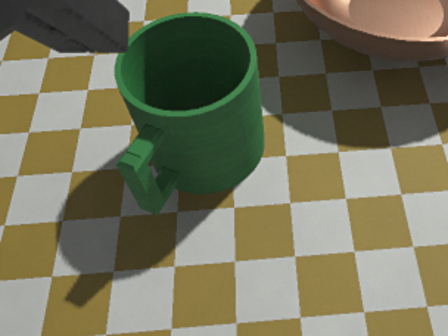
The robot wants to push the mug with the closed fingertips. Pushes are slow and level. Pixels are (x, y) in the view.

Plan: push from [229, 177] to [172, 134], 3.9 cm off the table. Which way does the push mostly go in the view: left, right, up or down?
left

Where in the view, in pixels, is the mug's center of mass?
[195, 119]

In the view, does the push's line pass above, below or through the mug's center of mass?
Below it

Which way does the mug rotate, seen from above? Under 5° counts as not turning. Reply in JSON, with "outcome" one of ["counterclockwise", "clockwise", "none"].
{"outcome": "clockwise"}
